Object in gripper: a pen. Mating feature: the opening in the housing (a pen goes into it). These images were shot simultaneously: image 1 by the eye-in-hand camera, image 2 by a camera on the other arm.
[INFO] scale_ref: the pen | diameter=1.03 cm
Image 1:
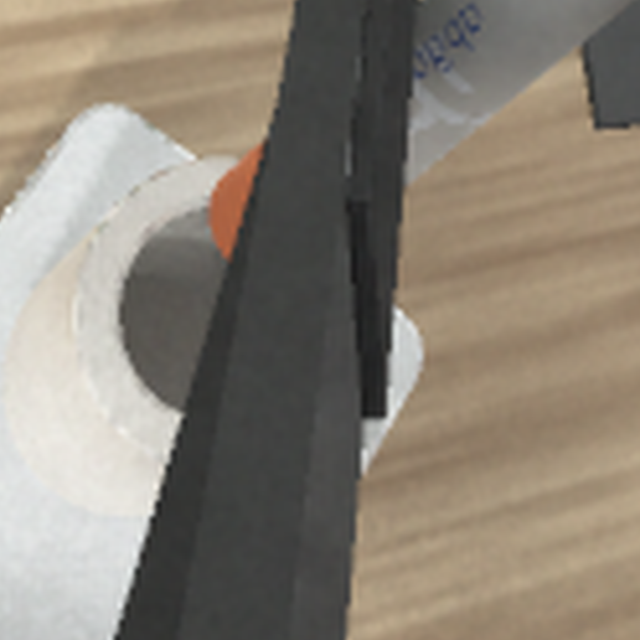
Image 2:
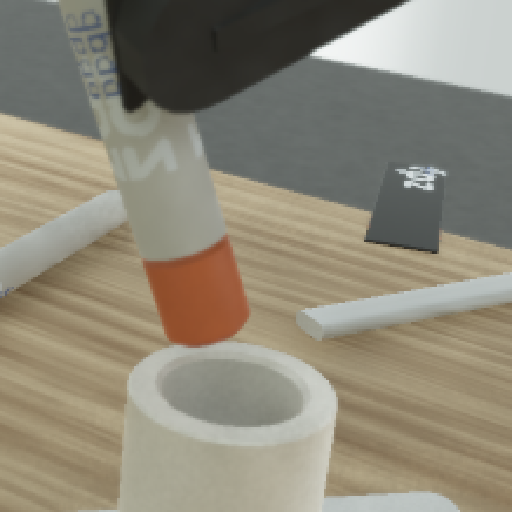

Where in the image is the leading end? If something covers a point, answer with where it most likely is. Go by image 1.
[256, 228]

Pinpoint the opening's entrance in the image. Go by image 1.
[222, 309]

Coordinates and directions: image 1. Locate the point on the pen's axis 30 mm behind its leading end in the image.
[454, 59]

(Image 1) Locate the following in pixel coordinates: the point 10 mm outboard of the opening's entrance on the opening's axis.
[252, 287]

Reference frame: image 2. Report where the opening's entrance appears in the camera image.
[233, 386]

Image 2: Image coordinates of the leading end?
[210, 329]

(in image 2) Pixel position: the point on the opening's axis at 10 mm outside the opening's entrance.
[241, 313]

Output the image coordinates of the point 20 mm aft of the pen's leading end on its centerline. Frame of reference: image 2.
[161, 172]

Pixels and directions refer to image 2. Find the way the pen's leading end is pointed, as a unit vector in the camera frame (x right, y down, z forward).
[0.27, 0.90, 0.34]

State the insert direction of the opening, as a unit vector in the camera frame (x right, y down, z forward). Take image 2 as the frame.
[-0.09, 0.93, 0.36]

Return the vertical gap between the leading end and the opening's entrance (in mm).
9.0 mm

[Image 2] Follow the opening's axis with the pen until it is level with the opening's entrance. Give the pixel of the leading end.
[203, 397]

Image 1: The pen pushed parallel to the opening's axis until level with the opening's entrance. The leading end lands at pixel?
[228, 250]

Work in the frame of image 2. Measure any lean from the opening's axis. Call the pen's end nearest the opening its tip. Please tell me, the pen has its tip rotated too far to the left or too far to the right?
Too far to the right.

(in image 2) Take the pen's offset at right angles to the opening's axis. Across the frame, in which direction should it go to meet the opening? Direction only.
right

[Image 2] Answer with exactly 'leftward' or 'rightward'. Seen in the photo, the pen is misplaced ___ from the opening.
leftward

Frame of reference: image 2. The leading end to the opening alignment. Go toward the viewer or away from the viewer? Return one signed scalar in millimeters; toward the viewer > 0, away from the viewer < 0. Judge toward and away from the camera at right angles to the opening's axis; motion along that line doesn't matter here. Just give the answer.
-3.4

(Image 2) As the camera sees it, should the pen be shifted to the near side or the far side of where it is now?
the far side
